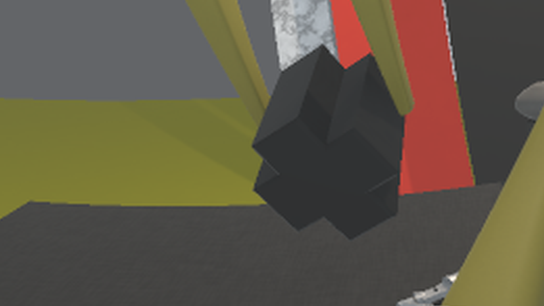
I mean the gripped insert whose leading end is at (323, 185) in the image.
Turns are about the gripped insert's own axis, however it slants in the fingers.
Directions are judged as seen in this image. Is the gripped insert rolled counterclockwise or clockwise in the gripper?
counterclockwise
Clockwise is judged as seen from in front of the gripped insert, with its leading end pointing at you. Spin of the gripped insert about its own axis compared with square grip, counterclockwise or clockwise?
counterclockwise
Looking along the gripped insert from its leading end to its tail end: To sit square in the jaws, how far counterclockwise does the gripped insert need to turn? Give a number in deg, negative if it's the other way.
-13.5
